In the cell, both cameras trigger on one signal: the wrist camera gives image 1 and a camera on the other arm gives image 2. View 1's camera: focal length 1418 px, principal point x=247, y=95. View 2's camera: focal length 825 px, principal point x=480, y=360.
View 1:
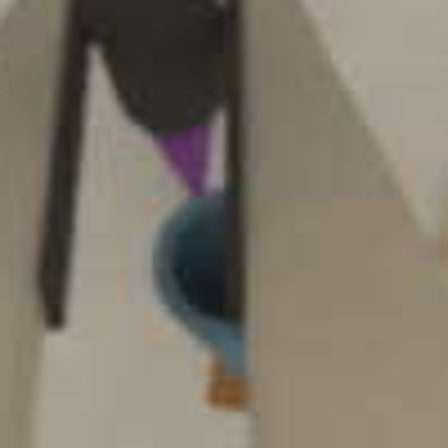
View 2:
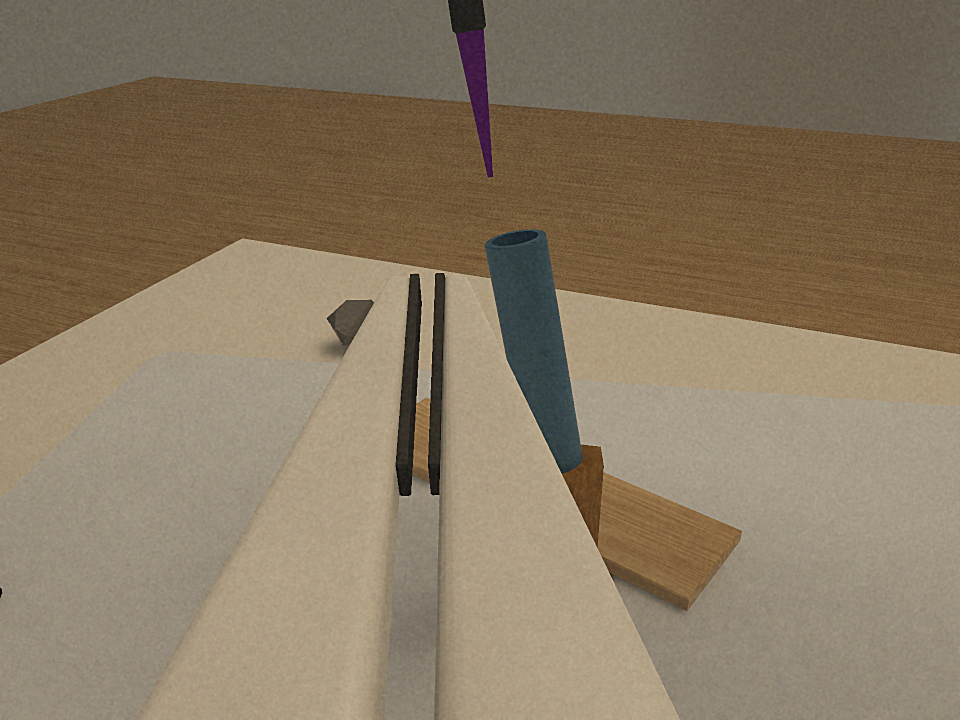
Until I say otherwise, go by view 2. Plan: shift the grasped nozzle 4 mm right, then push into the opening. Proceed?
Not yet. Tilt the grasped nozzle's rear end 2° left and 5° closer to the camera, pivoting on its tip. Then make that move, and slide it straight in.
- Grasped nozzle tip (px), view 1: x=198, y=194
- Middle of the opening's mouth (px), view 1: x=228, y=262
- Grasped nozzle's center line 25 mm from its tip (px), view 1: x=183, y=131
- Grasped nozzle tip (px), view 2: x=490, y=177
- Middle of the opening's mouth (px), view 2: x=514, y=238
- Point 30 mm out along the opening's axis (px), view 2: x=496, y=134
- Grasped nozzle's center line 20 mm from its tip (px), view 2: x=480, y=104
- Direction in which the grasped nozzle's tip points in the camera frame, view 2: [0.15, 0.94, 0.30]
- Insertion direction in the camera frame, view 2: [0.19, 0.91, 0.38]
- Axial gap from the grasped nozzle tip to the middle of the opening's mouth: 19 mm
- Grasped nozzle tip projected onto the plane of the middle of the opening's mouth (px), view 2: x=502, y=240
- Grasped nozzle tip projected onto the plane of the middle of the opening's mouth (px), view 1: x=220, y=231
